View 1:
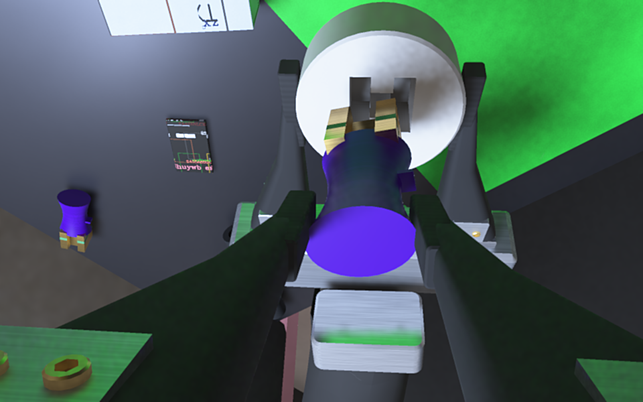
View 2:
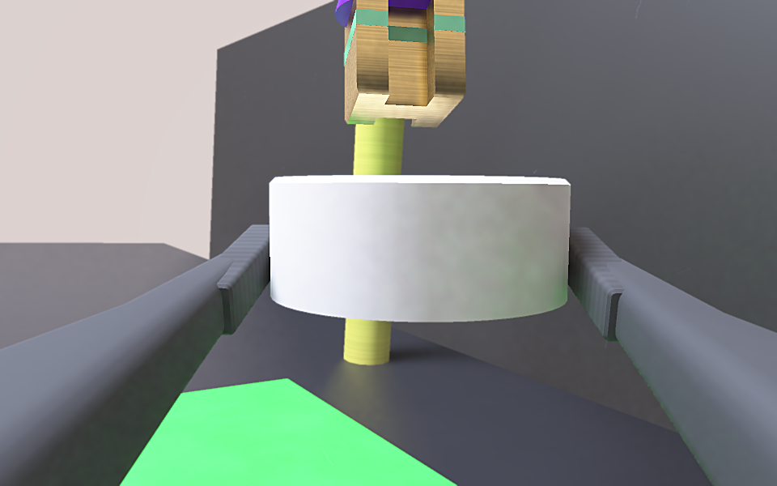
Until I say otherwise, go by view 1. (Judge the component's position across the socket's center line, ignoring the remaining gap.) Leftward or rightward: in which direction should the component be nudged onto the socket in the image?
Rightward

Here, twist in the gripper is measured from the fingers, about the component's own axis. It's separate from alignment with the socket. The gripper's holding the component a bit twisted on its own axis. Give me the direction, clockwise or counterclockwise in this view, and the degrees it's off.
Counterclockwise, 13°

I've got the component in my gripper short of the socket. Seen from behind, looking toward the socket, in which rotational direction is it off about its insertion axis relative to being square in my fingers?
Counter-clockwise

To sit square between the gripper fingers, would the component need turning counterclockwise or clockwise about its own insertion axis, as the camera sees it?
Clockwise

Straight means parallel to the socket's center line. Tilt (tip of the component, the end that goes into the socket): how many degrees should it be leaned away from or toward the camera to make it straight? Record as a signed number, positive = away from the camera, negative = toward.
-10°

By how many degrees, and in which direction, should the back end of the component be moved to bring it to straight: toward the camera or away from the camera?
10°, away from the camera

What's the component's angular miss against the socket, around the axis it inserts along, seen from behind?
13 degrees counterclockwise

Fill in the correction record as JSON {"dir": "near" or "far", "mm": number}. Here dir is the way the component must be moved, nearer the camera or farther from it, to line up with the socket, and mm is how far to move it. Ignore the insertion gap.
{"dir": "near", "mm": 1}

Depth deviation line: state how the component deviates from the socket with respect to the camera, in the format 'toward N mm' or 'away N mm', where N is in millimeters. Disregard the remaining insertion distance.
away 1 mm

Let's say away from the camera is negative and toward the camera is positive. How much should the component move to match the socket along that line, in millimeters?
+1 mm
